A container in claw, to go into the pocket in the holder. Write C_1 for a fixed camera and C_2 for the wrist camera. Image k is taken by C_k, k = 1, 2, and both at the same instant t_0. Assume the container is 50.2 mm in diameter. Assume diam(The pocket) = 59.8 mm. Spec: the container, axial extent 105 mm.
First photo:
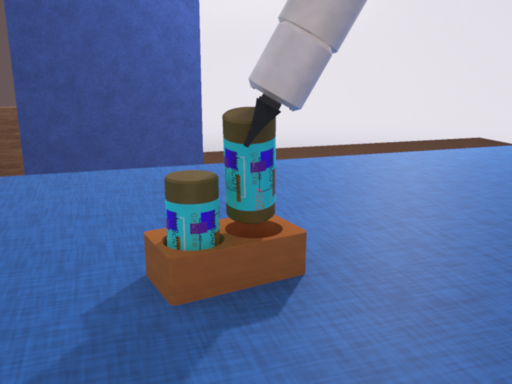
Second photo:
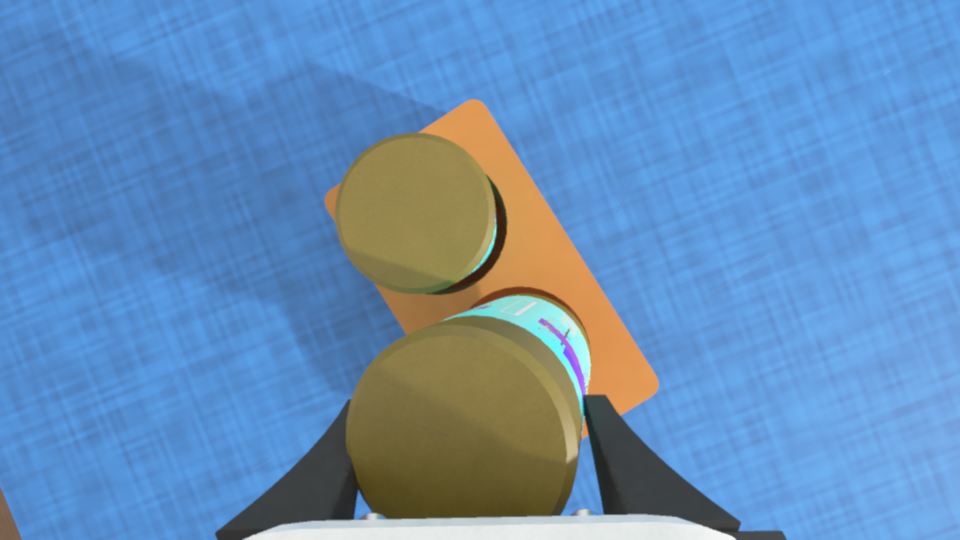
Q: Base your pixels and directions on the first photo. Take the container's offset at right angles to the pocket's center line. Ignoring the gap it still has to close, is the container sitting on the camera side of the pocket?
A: No
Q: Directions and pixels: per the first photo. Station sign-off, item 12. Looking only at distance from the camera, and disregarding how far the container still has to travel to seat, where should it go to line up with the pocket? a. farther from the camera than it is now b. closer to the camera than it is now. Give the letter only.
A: b
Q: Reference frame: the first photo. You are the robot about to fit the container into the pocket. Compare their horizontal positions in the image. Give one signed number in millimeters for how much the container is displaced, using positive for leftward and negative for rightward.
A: +3.0 mm
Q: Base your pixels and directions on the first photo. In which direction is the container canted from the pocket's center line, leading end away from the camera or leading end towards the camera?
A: away
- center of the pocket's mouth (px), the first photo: (253,228)
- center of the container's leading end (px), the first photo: (250,212)
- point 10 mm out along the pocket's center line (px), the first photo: (253,218)
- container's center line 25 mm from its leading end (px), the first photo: (250,190)
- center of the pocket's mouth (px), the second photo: (520,356)
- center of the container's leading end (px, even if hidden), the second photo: (526,356)
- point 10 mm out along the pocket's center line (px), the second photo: (521,361)
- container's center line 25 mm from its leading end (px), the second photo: (516,369)
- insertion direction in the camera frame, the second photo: [0.03, -0.03, 1.00]
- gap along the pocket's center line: 16.0 mm
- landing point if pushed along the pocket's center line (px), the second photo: (524,349)
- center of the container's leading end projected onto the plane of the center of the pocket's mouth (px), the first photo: (250,227)
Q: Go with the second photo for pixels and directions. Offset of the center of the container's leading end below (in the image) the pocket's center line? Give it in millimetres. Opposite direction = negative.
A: -3.1
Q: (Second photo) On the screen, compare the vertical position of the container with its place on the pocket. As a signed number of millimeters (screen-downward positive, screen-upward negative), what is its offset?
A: -3.1 mm
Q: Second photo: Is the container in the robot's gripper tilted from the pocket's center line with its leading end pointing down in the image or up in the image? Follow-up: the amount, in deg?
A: 0.3 degrees down
